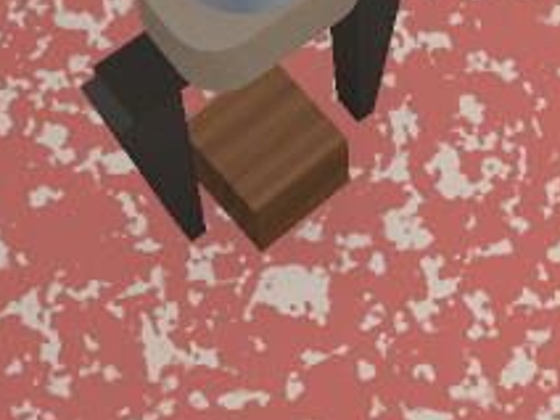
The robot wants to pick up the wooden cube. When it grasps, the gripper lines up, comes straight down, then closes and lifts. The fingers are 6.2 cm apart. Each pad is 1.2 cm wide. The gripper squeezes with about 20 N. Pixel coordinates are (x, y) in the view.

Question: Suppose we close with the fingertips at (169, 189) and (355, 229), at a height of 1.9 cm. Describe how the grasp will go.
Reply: A finger catches its edge, and pushes it aside.
